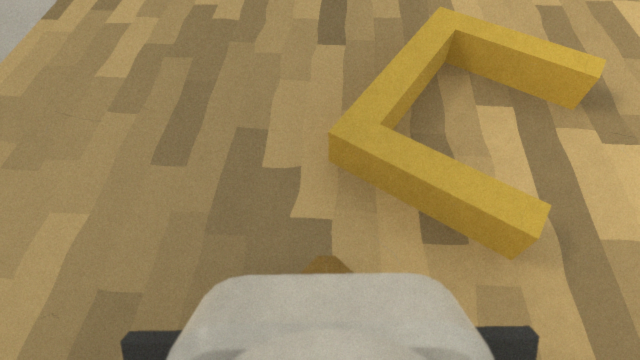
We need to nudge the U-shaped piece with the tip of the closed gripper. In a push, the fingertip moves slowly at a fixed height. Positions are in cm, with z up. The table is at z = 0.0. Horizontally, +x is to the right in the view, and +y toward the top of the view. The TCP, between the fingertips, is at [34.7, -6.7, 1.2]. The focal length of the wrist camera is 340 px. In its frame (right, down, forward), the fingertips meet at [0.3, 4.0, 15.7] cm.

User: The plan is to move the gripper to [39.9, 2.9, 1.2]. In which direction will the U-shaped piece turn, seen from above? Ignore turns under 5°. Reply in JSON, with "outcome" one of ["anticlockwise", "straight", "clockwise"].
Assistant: {"outcome": "clockwise"}
